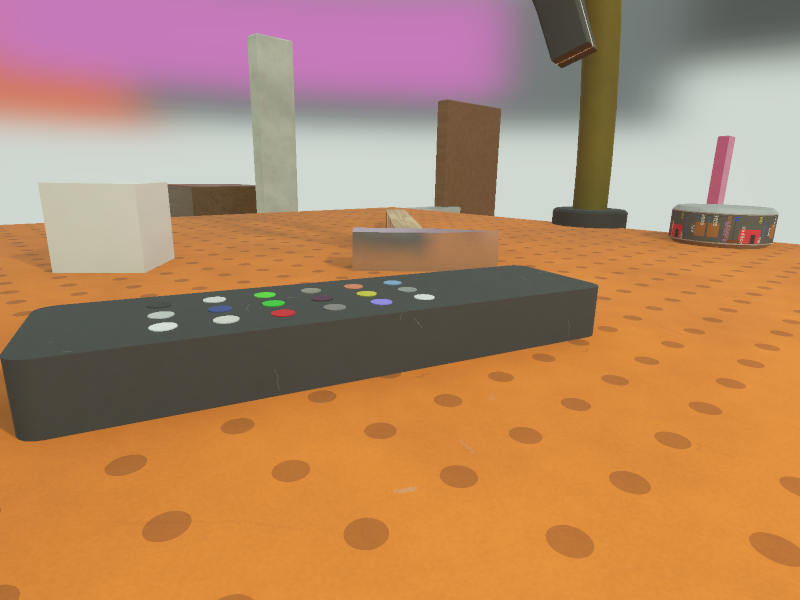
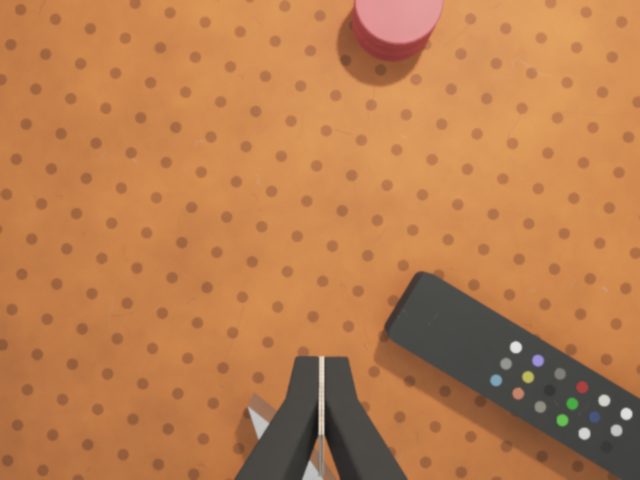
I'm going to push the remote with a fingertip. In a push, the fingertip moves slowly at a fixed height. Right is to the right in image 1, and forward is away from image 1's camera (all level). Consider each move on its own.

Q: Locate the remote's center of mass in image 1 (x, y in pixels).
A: [355, 322]

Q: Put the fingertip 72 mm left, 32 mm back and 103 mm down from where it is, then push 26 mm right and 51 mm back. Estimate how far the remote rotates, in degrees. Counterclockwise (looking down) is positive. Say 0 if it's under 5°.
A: -26

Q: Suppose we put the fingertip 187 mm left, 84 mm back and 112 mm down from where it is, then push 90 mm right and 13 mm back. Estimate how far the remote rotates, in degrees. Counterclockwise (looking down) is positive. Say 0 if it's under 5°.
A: 20

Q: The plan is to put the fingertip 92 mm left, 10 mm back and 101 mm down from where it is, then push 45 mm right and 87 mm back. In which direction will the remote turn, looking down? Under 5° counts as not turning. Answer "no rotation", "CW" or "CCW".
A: CW

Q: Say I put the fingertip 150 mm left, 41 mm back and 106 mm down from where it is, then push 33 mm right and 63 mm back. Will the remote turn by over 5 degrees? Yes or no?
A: Yes

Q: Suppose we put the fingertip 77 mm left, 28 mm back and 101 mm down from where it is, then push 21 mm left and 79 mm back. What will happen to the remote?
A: It slides, and turns clockwise by about 15° (seen from above).

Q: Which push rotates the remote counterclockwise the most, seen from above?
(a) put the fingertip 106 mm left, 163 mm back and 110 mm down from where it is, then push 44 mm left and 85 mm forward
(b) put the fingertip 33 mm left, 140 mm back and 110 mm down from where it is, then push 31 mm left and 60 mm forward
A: (b)

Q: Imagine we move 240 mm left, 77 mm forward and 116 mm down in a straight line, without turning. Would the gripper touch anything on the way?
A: Yes.

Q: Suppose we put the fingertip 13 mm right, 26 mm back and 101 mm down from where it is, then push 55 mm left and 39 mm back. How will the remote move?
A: It slides along with almost no turn.

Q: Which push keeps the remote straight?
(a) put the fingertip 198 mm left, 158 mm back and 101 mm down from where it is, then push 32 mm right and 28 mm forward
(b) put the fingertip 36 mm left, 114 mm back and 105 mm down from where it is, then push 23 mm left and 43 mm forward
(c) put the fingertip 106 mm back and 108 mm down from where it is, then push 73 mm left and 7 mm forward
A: (a)

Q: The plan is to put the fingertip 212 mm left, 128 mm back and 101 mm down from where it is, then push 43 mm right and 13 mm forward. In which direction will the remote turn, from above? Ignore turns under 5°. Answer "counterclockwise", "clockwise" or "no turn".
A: no turn

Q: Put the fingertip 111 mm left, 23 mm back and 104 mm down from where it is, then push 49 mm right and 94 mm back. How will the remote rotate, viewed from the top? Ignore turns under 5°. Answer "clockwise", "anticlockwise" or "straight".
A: clockwise
